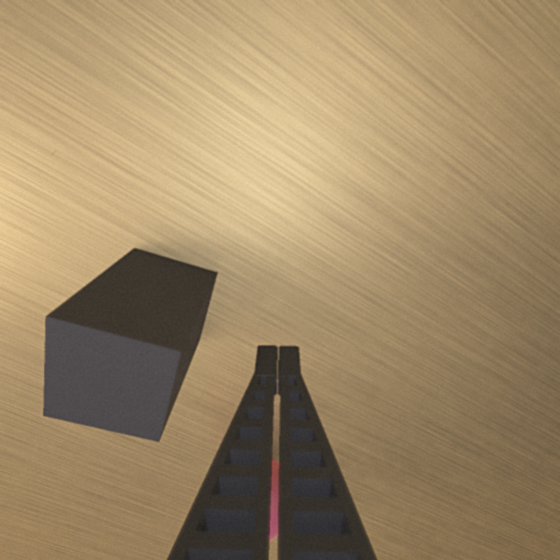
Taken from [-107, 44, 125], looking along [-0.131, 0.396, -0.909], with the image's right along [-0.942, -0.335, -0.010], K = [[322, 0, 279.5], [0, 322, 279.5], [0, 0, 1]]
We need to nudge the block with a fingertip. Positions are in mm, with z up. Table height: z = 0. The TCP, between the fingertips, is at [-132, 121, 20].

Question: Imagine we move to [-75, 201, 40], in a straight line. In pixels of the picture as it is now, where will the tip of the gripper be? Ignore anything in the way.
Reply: [84, 493]

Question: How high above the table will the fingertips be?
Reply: 40 mm

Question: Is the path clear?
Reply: Yes.
